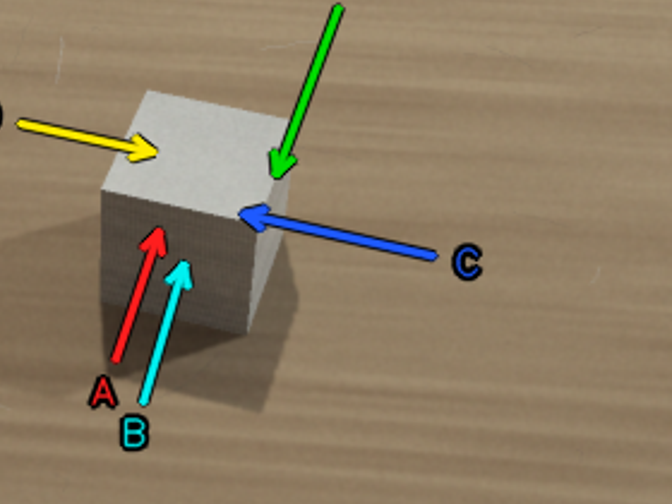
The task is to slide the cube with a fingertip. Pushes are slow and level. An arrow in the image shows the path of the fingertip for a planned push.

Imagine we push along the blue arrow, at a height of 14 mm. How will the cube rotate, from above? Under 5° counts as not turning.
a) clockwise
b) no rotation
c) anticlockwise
b
